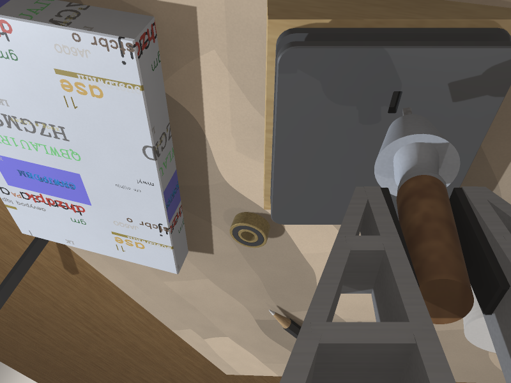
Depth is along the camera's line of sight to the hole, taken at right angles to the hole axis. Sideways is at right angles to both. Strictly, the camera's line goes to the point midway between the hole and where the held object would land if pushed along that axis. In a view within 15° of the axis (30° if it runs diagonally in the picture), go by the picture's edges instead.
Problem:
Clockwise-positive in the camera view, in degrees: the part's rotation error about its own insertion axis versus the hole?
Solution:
-15°

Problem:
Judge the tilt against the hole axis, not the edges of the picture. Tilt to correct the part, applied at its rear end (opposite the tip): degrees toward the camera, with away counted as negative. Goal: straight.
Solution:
-8°

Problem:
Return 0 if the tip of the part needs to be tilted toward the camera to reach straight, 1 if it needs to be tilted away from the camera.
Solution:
0

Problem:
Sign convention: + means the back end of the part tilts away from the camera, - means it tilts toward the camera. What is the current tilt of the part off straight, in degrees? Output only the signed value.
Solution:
-8

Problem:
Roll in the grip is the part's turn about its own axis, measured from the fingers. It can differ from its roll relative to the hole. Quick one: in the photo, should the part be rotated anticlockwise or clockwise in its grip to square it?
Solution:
It should be rotated clockwise in its grip.

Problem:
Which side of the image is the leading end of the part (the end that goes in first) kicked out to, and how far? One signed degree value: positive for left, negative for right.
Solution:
-5°

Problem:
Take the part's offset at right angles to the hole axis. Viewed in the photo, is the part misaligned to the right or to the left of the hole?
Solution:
Right

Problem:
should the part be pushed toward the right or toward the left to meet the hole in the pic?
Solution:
toward the left

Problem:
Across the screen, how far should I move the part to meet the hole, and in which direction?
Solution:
1.6 mm to the left
